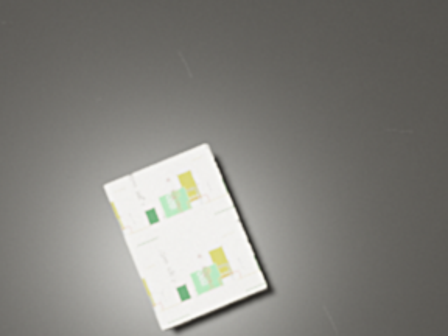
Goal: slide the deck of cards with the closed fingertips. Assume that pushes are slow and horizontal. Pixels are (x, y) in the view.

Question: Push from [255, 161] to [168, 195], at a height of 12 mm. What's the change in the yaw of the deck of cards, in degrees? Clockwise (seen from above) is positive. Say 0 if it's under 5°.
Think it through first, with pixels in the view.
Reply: In the view, it goes mostly left.
The center of mass is at [188, 238].
The push's line passes above the center of mass.
Pushing left, above the center of mass, turns it counterclockwise.
Answer: -43
